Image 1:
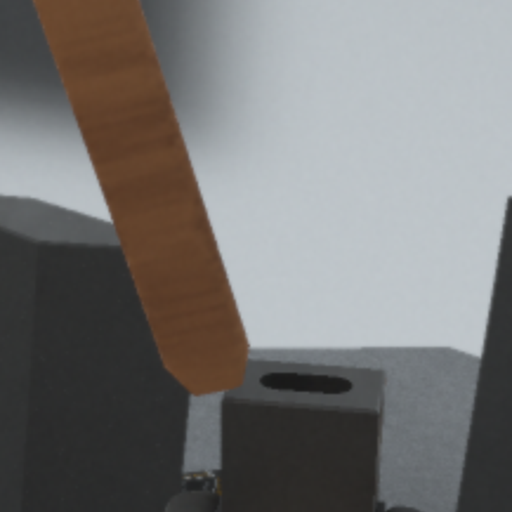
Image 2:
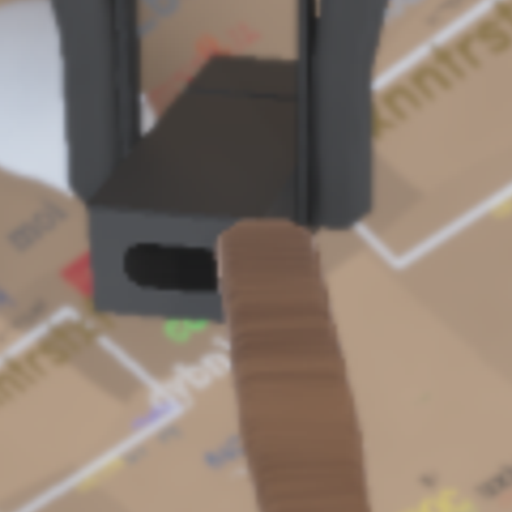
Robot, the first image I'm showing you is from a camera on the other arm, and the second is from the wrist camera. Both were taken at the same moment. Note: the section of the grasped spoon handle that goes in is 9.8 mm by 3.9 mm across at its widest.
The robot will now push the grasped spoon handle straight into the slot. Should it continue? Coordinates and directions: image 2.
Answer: Not yet. Swing the grasped spoon handle's back end 17° left, pivoting on its leading end. Shift the grasped spoon handle 9.6 mm left and 4.7 mm down in the image. Then slide it straight in.
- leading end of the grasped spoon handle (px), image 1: [218, 388]
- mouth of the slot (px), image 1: [306, 382]
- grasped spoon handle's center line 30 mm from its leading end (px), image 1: [126, 119]
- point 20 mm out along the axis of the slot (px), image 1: [311, 214]
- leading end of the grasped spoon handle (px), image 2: [263, 230]
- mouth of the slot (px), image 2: [175, 268]
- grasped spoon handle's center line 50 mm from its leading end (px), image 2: [309, 479]
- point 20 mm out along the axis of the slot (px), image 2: [117, 353]
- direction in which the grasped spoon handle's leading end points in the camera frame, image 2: [-0.25, -0.47, 0.84]
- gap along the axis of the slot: 1.0 mm
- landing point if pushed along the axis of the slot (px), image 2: [265, 226]
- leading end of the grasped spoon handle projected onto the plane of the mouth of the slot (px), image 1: [218, 396]

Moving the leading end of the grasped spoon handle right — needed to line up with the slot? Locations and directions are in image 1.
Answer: yes

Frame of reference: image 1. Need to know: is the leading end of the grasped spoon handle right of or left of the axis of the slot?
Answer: left
